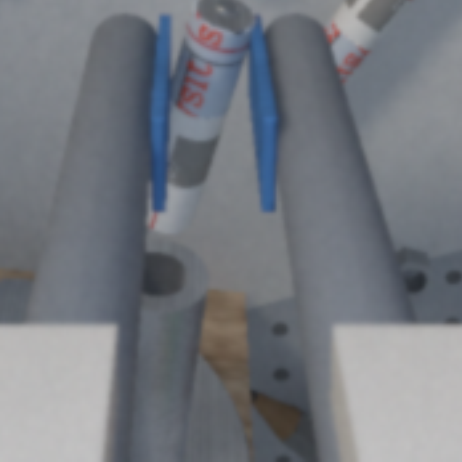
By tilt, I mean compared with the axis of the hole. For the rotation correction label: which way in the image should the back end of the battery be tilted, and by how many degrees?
Left, 7°
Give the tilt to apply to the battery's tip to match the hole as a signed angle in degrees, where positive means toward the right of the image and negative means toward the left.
+7°
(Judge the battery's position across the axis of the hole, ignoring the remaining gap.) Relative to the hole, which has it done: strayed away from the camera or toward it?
away
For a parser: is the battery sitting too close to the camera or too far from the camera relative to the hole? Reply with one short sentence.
It is too far from the camera.
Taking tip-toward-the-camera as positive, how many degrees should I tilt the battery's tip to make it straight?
7 degrees
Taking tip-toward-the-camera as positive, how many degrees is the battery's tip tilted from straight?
-7 degrees
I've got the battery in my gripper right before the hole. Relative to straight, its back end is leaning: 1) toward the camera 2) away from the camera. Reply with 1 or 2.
1
